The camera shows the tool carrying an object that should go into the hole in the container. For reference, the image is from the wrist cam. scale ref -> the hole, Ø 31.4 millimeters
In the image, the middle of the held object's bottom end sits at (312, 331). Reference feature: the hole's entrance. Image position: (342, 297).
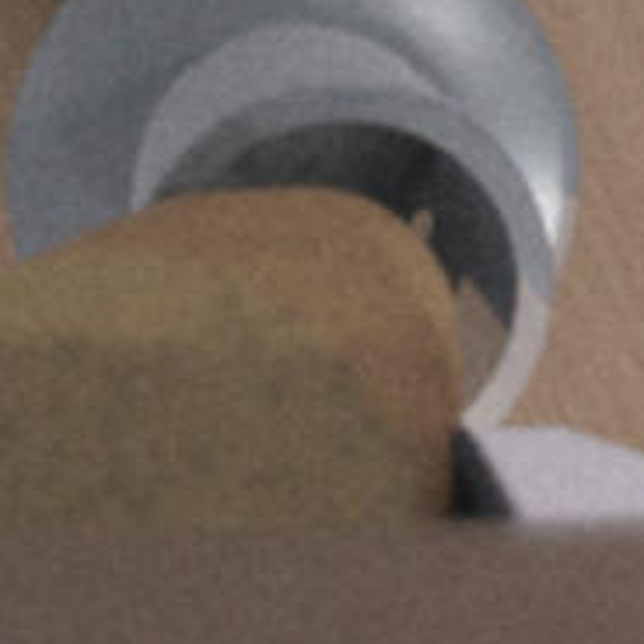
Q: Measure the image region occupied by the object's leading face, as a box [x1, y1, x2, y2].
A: [173, 188, 457, 470]

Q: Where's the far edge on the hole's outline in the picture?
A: (397, 455)

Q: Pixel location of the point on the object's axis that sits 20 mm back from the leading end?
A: (248, 403)

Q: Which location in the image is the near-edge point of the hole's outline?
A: (283, 130)

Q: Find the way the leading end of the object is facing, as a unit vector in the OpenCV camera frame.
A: [0.30, -0.13, 0.94]

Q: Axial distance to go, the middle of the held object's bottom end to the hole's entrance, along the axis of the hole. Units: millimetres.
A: 10.4 mm

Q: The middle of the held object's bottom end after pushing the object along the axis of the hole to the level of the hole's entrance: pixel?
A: (302, 298)

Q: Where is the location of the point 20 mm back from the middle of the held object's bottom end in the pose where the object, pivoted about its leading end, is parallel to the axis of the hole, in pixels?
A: (336, 412)

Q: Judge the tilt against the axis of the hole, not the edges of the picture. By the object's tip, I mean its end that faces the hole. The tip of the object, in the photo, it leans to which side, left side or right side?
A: right

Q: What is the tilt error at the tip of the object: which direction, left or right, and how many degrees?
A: Right, 16°

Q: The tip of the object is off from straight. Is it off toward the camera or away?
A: away

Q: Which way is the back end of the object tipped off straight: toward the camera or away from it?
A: The back end is tipped toward the camera.
